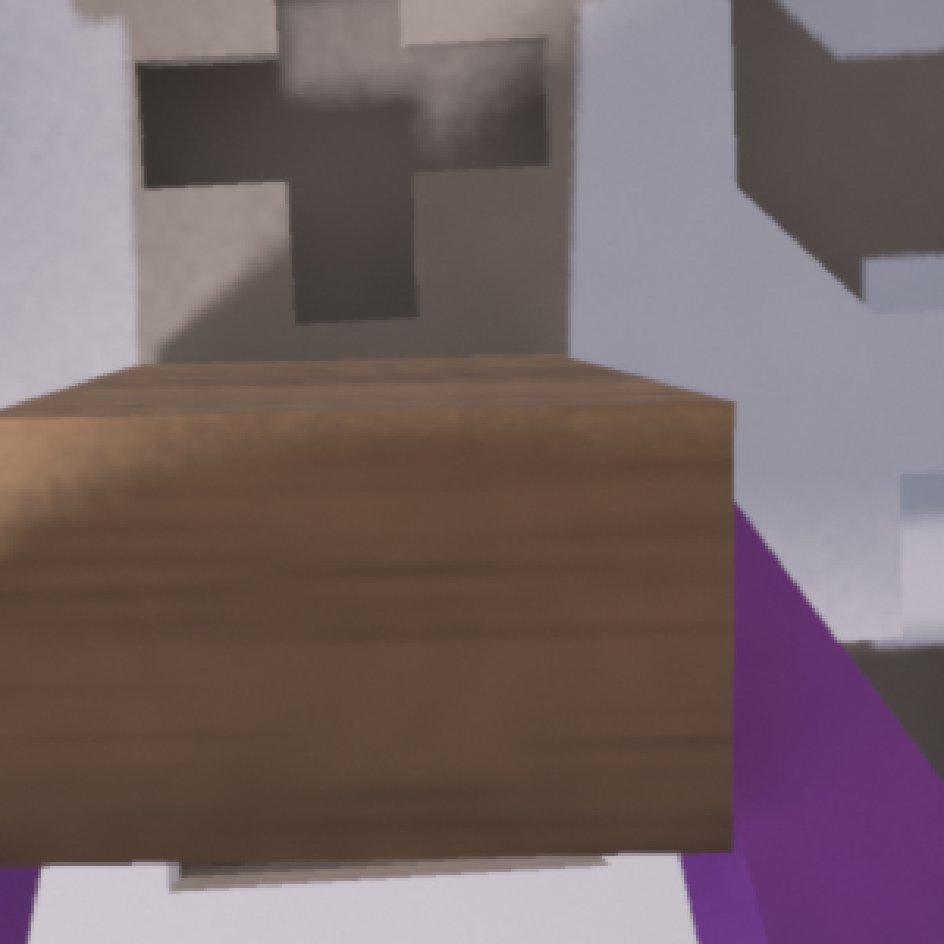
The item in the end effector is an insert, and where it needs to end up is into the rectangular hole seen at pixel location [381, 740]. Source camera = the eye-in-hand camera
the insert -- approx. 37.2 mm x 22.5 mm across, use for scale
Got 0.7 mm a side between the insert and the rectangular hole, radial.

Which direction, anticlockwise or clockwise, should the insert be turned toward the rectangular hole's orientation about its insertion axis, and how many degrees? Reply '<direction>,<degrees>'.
anticlockwise,2

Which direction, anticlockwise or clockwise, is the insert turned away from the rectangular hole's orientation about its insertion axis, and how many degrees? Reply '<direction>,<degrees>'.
clockwise,2

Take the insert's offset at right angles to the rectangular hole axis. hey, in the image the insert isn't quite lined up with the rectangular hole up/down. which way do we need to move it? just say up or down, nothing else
down

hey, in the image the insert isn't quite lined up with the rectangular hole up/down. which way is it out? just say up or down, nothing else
up

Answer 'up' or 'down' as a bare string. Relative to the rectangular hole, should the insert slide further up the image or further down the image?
down

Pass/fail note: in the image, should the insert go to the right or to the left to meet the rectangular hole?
To the right

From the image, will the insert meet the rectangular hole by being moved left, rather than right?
No

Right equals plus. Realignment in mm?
3 mm
